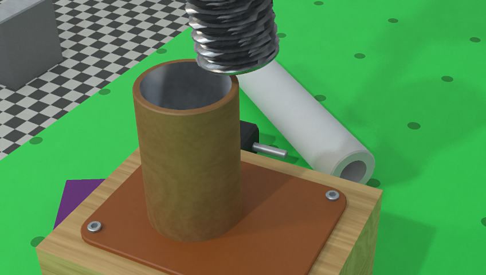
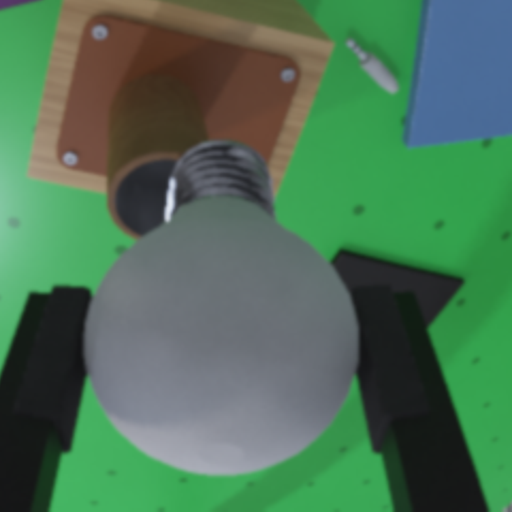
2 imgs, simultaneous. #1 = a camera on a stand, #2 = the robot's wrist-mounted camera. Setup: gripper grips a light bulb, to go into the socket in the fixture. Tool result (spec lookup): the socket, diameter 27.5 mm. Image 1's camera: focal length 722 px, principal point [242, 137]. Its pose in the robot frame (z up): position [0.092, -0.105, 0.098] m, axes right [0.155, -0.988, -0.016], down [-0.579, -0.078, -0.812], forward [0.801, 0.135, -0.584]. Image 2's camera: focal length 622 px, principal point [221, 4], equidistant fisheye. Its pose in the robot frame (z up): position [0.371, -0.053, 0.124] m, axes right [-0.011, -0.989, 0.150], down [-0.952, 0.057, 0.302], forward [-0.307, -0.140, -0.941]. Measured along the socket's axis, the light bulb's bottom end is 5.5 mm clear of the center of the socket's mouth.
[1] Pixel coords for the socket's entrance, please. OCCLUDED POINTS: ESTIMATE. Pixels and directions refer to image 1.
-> [185, 84]
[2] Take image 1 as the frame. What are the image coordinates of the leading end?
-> [238, 55]
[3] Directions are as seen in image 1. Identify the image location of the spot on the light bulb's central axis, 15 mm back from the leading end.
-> [230, 10]
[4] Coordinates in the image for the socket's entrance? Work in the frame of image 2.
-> [165, 201]
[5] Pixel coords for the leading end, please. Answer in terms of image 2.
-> [221, 179]
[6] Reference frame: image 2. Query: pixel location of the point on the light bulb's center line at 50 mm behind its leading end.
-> [221, 319]
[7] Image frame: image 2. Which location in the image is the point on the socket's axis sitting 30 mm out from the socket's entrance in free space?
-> [175, 275]
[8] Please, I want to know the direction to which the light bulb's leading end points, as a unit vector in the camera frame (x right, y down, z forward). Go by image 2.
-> [0.00, -0.30, 0.95]
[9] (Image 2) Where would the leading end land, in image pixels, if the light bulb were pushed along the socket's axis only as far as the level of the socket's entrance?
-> [218, 168]
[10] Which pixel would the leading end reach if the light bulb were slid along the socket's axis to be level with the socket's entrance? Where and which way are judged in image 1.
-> [239, 71]
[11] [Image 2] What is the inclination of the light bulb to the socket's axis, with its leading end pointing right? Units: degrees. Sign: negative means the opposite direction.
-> 9
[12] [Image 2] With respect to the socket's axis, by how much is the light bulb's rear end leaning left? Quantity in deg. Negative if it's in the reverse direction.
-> 9
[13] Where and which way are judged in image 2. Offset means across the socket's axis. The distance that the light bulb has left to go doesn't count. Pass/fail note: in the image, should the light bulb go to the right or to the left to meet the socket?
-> To the left
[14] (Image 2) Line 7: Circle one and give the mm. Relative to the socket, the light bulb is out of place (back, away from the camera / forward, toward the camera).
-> Forward, toward the camera, 7.6 mm
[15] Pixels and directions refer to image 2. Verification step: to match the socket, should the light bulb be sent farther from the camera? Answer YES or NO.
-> YES
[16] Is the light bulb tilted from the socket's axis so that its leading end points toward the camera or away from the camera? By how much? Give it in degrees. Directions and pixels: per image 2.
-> away, 2 degrees
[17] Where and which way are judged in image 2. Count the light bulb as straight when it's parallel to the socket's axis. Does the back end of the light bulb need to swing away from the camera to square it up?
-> Yes
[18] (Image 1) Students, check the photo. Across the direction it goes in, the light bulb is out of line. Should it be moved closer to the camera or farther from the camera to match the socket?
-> Closer
